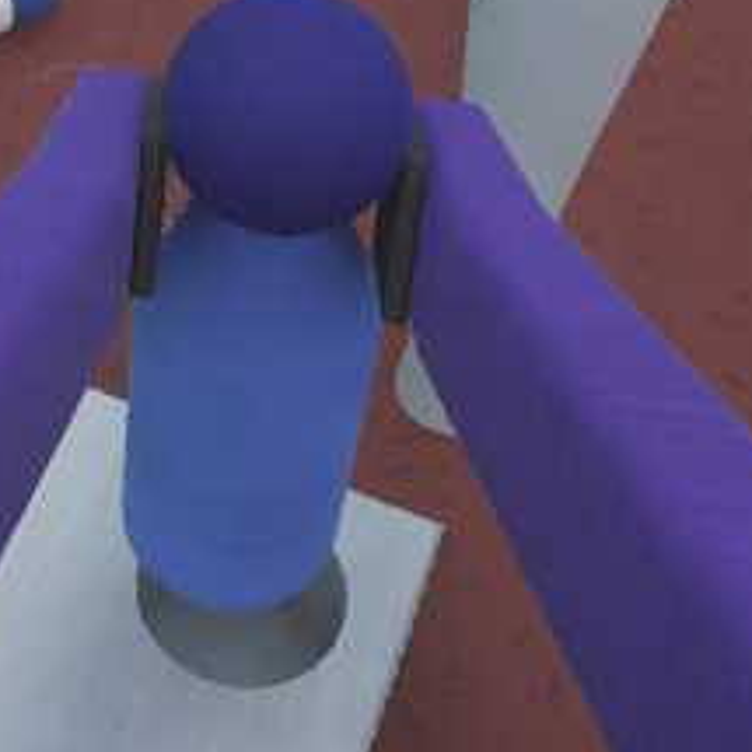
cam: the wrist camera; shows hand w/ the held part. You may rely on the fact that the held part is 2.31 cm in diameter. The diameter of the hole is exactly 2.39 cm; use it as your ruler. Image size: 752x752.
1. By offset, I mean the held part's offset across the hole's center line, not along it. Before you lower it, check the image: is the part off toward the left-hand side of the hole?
Yes
